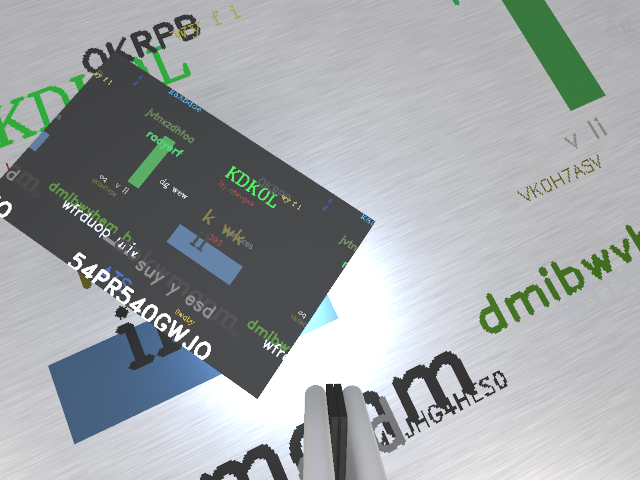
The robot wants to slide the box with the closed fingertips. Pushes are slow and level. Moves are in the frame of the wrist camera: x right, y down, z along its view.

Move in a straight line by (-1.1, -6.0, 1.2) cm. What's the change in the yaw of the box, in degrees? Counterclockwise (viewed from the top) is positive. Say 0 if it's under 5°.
29
